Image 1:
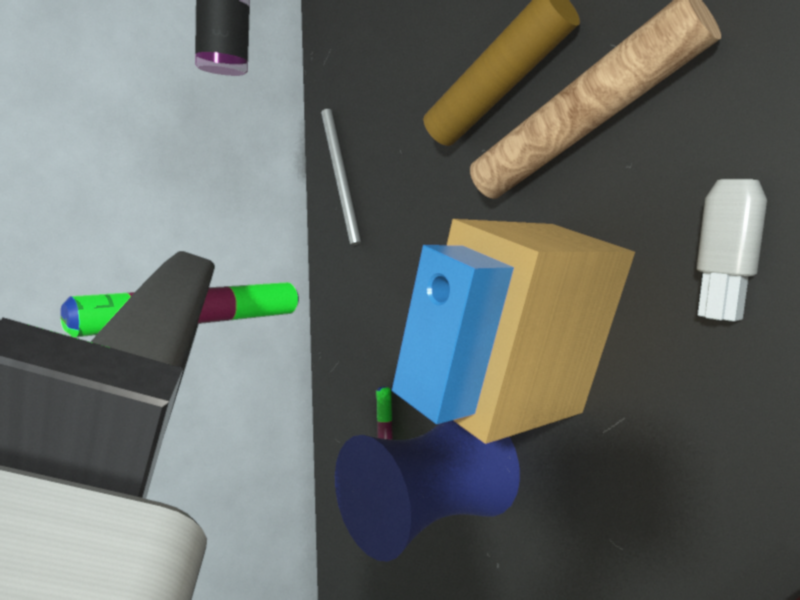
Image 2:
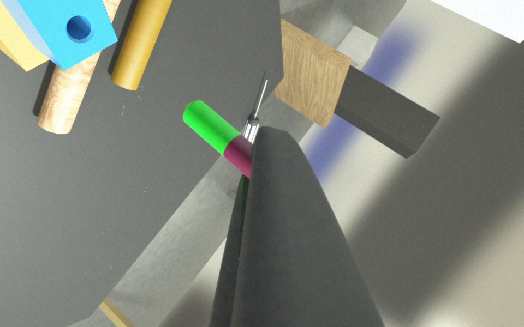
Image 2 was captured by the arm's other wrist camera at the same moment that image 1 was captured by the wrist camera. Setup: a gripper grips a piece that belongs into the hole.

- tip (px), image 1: (292, 297)
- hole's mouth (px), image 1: (438, 289)
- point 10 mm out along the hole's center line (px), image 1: (415, 290)
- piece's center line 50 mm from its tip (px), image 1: (88, 315)
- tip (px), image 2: (190, 109)
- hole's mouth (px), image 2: (81, 29)
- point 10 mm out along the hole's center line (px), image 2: (99, 42)
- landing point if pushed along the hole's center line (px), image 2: (80, 29)
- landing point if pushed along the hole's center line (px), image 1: (438, 289)
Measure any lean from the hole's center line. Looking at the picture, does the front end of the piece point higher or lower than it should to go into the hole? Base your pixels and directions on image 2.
higher
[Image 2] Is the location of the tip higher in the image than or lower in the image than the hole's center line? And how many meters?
0.0000 m
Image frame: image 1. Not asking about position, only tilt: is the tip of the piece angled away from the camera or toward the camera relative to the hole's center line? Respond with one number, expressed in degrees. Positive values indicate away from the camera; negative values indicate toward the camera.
4
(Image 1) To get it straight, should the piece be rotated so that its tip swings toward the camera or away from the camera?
Toward the camera
